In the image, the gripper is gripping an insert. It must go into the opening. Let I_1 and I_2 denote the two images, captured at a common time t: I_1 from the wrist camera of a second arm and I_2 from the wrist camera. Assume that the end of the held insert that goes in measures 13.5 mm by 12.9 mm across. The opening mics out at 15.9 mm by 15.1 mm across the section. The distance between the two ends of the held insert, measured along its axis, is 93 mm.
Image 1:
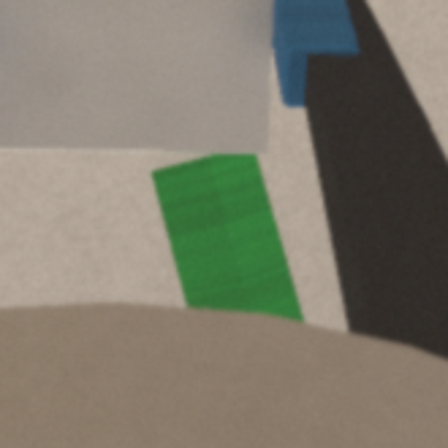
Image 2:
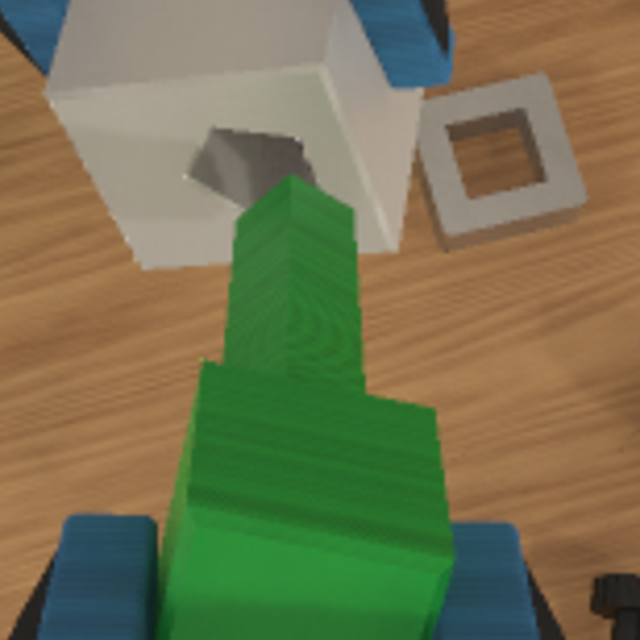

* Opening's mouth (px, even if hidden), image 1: (147, 92)
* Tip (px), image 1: (199, 157)
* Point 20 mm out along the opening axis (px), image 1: (145, 234)
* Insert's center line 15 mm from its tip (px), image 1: (233, 278)
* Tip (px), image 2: (296, 232)
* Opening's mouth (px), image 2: (253, 173)
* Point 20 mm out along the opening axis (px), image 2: (225, 309)
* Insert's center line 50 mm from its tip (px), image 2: (294, 413)
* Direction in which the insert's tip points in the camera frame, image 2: [0.06, -0.41, 0.91]
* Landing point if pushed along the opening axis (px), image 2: (308, 171)
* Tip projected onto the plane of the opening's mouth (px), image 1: (201, 91)
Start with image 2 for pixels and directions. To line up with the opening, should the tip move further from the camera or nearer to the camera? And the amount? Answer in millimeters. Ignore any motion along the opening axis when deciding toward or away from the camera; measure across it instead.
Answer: Further, 2.4 mm
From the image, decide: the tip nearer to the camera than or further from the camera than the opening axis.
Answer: Nearer
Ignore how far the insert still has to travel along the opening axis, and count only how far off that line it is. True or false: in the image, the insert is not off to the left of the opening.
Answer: True
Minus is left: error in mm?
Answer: 6.2 mm
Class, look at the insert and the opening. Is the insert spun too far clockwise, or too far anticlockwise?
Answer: clockwise
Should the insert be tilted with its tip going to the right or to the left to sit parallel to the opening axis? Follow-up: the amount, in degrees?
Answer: Right, 3°
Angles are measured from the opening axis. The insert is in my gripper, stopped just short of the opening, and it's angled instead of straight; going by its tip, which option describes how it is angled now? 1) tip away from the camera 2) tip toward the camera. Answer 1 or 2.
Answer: 1
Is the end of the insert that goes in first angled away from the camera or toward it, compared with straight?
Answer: away
